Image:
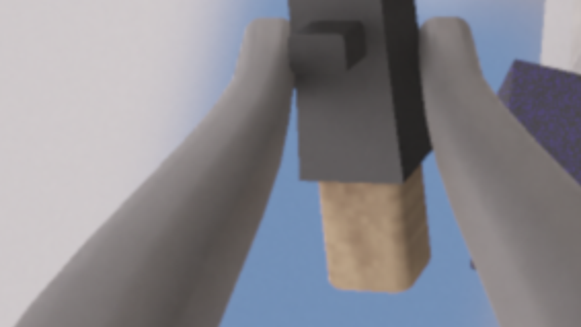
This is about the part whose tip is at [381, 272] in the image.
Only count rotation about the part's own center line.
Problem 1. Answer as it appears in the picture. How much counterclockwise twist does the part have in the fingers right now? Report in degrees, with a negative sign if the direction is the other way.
-20.9

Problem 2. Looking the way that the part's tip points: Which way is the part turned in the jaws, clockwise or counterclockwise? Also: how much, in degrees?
Clockwise, 20.9°

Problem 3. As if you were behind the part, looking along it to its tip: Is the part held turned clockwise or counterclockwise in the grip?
Clockwise
